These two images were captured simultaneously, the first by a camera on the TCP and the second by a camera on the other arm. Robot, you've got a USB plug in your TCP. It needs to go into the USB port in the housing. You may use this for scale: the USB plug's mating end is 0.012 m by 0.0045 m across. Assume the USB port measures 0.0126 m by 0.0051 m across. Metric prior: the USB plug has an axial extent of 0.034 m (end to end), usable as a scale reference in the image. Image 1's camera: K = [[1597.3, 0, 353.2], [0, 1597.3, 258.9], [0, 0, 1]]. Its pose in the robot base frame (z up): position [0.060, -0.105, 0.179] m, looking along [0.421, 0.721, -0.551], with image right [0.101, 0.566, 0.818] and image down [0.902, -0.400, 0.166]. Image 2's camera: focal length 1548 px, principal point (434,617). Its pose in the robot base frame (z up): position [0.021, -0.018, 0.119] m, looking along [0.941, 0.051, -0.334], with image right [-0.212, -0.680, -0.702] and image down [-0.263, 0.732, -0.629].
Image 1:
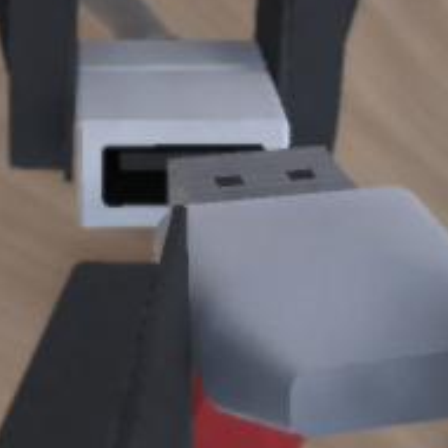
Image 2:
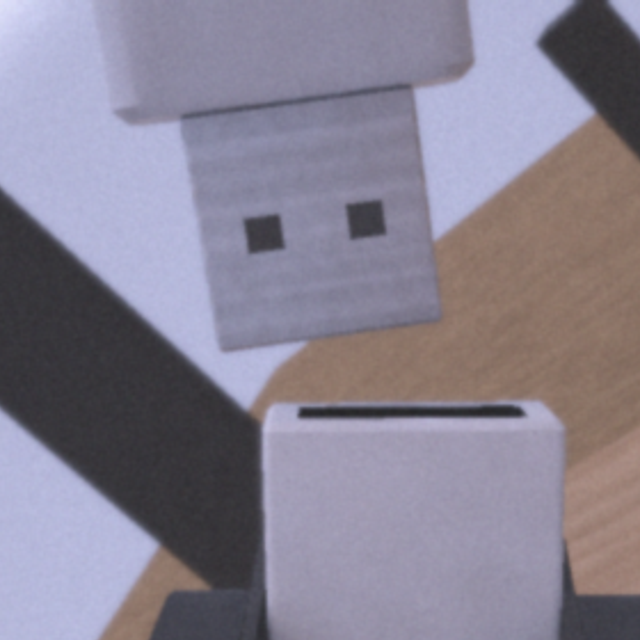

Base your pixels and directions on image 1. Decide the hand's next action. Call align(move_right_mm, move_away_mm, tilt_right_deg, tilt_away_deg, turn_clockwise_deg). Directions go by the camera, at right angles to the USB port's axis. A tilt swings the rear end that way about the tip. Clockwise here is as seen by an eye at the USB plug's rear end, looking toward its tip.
align(-4.6, 0.3, -7, -2, 2)
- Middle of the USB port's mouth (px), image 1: (183,175)
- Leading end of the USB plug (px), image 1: (246,178)
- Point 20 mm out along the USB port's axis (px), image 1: (203,282)
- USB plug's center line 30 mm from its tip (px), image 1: (366,361)
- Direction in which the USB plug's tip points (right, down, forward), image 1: [-0.29, -0.40, 0.87]
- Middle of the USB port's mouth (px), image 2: (411,411)
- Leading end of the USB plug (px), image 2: (330,334)
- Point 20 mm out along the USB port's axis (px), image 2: (410,28)
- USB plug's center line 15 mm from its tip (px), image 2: (286,40)
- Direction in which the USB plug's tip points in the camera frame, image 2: [0.13, 0.95, 0.27]
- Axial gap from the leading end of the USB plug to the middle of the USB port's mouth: 4 mm
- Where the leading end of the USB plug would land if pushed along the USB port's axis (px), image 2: (332,416)
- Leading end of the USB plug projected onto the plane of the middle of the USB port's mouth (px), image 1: (241,158)
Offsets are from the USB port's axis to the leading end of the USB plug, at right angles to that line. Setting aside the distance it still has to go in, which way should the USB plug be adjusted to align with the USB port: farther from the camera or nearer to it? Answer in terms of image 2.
Farther
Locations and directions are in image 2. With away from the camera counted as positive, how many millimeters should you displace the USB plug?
1 mm
